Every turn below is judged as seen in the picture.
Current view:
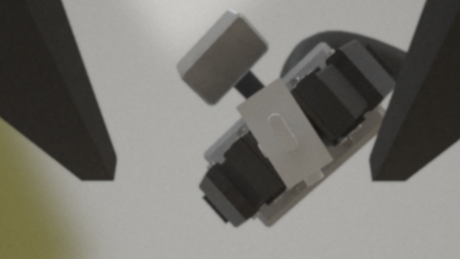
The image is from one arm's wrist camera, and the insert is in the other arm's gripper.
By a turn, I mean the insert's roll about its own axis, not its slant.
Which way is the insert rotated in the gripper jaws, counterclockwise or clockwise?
clockwise
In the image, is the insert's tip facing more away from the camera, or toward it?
toward
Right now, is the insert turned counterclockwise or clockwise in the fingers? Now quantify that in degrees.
clockwise, 9°
